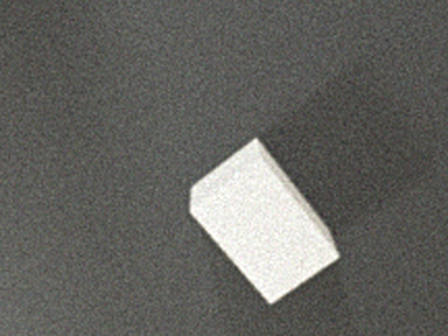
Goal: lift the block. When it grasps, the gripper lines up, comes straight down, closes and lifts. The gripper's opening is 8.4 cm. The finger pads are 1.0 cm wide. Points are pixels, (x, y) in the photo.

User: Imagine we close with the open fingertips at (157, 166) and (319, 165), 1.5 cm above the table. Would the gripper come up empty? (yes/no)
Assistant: yes
